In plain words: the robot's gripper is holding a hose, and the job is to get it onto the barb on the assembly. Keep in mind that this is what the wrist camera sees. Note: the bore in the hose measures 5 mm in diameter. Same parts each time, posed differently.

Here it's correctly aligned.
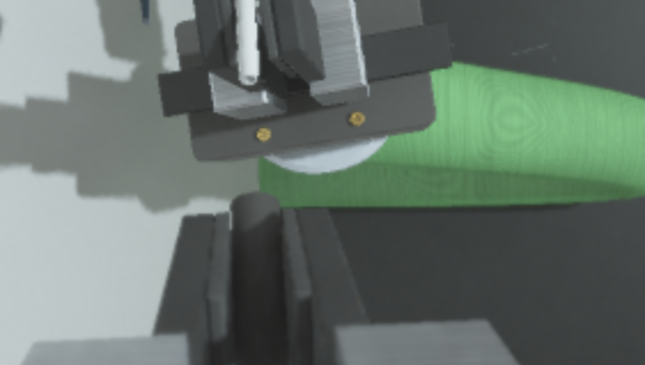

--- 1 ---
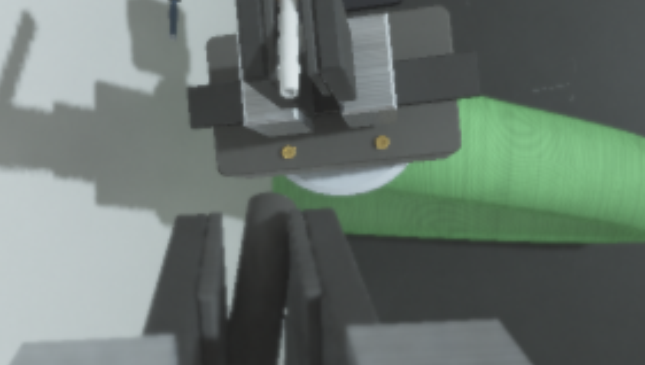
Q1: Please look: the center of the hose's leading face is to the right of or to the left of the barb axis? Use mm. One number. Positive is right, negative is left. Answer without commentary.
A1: -3.4

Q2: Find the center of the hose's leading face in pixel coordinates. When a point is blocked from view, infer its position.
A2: (272, 205)

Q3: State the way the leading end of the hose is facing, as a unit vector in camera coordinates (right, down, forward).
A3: [0.12, -0.81, 0.57]

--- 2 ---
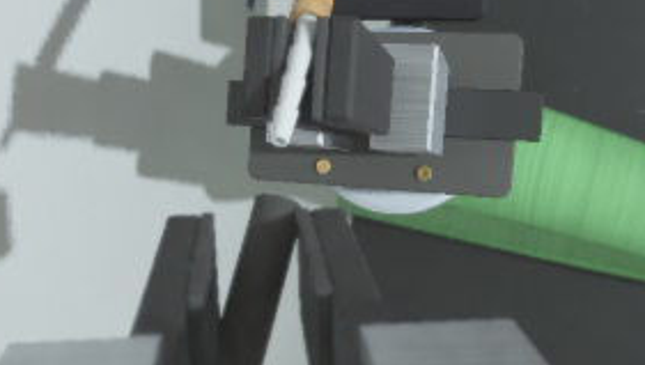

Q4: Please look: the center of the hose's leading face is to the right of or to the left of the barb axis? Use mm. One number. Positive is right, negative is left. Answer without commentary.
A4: 2.8

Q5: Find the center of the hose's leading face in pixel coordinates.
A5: (280, 202)

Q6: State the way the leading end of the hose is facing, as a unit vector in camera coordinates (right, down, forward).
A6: [0.26, -0.92, 0.28]
